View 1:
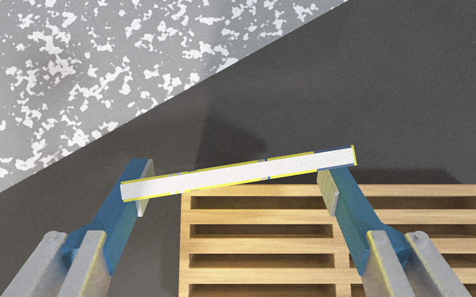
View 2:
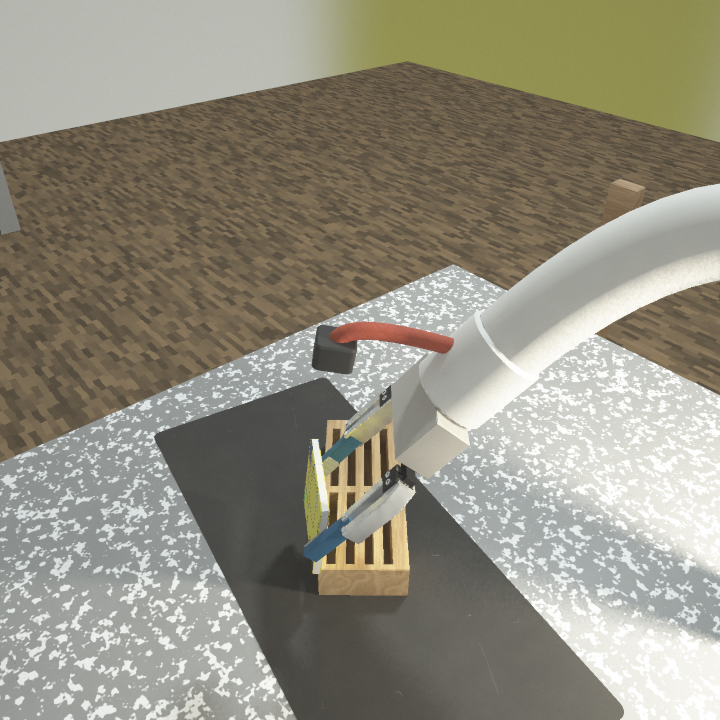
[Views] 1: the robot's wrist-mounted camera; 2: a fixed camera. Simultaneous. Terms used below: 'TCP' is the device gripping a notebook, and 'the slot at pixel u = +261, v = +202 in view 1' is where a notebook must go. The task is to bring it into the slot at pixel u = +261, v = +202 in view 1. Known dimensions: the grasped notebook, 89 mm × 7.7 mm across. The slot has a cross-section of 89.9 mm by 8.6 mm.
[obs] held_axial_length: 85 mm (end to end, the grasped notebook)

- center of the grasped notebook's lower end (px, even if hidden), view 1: [238, 171]
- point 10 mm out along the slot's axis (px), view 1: [262, 202]
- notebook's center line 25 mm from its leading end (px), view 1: [238, 172]
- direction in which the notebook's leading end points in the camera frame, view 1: [0.01, 0.05, 1.00]
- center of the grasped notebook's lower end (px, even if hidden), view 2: [311, 535]
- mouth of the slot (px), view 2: [332, 525]
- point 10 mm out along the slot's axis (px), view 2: [332, 519]
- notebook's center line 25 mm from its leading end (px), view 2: [313, 517]
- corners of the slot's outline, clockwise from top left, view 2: [329, 492], [338, 492], [335, 563], [326, 563]
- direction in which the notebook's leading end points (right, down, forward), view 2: [-0.13, 0.80, 0.58]
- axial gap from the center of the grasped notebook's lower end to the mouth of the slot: 3 mm
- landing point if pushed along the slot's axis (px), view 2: [311, 537]
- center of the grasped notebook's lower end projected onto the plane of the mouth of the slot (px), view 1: [238, 172]
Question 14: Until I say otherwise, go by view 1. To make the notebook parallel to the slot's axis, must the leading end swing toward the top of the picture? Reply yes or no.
no
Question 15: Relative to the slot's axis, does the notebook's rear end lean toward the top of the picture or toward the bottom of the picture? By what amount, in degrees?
6.7° down
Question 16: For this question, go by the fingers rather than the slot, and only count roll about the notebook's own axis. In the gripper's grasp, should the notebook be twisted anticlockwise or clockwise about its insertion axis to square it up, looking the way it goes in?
Clockwise
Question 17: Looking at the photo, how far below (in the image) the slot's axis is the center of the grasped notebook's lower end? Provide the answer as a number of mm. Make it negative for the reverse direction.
-19
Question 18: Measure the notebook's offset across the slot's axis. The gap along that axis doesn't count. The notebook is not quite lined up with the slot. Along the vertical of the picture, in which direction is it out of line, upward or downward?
Upward
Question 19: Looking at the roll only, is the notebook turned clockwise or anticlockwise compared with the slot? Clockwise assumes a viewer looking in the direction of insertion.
anticlockwise
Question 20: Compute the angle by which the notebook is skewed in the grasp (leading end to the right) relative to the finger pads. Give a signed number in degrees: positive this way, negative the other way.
0.4
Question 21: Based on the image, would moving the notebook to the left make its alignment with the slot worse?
Yes
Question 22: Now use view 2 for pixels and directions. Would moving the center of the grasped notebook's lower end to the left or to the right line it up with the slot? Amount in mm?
20 mm right
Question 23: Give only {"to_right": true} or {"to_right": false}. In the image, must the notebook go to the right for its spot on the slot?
{"to_right": true}
